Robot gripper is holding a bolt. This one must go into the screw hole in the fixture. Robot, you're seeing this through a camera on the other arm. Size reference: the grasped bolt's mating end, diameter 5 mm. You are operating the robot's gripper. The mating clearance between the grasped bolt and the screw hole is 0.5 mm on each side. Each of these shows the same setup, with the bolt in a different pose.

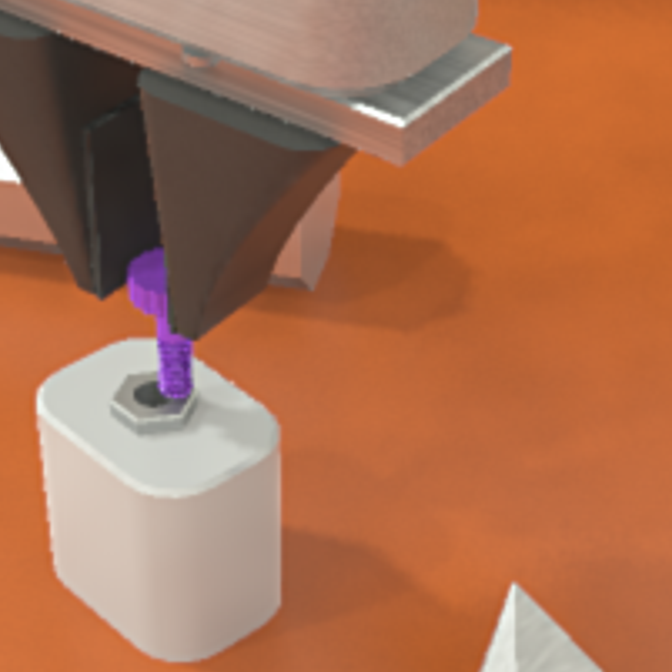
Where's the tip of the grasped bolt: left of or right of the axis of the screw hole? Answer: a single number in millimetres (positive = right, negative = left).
3.3
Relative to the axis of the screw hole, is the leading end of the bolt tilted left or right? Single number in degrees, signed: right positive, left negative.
0
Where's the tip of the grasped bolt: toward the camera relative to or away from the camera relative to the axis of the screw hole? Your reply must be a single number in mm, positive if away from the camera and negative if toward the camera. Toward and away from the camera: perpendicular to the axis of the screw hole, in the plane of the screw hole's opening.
0.0
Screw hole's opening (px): (153,394)
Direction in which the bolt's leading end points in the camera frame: [-0.01, 0.79, 0.61]
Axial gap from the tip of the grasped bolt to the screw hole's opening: 0.8 mm

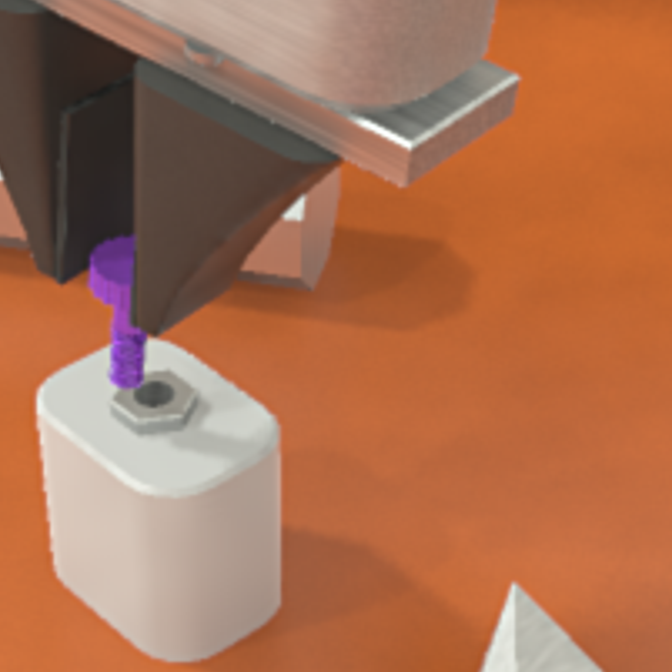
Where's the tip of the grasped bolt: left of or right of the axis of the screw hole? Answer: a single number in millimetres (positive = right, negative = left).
-3.8
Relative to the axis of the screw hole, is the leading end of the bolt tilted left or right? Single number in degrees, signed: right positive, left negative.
-6
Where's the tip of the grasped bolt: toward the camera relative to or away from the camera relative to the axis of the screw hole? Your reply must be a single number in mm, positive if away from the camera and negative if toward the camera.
-3.5
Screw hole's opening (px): (153,394)
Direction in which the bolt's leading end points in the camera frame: [-0.12, 0.76, 0.63]
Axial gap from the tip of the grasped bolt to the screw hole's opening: 5.8 mm
